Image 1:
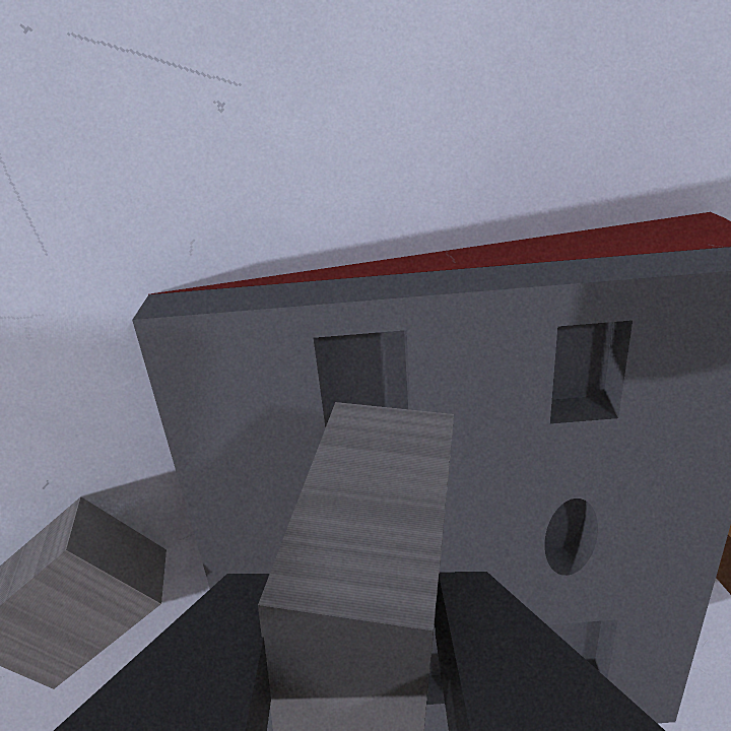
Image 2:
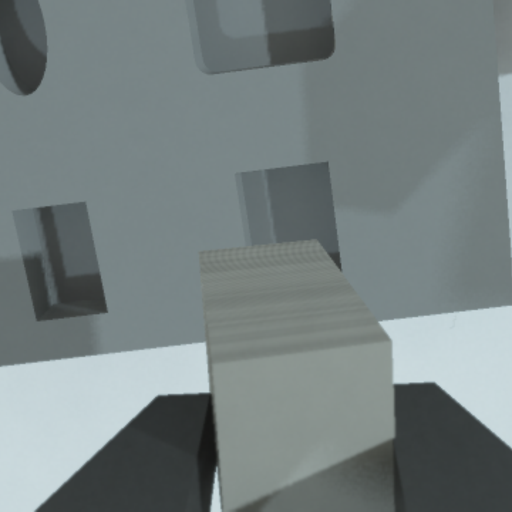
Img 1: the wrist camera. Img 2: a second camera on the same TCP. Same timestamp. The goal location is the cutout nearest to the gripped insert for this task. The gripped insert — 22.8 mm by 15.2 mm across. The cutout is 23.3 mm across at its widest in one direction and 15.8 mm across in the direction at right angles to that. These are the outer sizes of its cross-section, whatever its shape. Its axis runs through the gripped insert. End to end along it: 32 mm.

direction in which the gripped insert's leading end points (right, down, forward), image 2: [-0.20, -0.17, 0.97]
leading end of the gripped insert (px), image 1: [391, 477]
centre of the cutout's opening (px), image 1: [365, 392]
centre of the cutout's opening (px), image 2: [290, 234]

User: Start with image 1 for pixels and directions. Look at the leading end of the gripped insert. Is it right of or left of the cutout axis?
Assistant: right

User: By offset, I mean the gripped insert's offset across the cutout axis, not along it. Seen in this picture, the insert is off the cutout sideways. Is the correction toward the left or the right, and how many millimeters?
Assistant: Toward the left, 3.1 mm
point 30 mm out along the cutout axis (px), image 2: [283, 303]

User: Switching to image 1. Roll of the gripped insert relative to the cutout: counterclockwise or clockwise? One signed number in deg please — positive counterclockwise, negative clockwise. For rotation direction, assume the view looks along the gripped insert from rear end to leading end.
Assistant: -5

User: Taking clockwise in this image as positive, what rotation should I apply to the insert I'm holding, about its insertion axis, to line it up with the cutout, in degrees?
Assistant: -5°

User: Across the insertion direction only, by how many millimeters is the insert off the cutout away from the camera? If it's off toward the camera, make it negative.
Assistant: -4.0 mm

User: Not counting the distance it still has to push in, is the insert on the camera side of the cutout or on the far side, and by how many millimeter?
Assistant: On the camera side, 4.0 mm.
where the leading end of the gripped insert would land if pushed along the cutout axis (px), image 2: [275, 258]
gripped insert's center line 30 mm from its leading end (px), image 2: [306, 462]

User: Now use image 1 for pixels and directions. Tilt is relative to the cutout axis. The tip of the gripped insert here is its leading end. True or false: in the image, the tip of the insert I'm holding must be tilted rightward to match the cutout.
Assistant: False

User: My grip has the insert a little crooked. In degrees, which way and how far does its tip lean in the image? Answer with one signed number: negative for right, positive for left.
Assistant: -11°
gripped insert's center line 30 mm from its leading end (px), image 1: [349, 678]
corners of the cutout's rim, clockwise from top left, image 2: [234, 173], [328, 161], [344, 293], [254, 303]
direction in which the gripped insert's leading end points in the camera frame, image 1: [0.16, -0.51, 0.85]
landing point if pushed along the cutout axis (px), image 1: [381, 371]
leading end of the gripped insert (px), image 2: [263, 329]
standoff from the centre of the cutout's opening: 28.3 mm
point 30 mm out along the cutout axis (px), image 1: [370, 509]
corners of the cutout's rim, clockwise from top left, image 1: [313, 337], [406, 330], [412, 441], [328, 448]

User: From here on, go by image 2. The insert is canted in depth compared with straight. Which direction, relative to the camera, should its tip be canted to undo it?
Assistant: Toward the camera

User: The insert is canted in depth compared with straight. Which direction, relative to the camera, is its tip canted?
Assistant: Away from the camera

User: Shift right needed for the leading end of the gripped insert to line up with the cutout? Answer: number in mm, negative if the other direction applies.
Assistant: +2.0

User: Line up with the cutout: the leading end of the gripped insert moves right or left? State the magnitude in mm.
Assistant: right, 2.0 mm
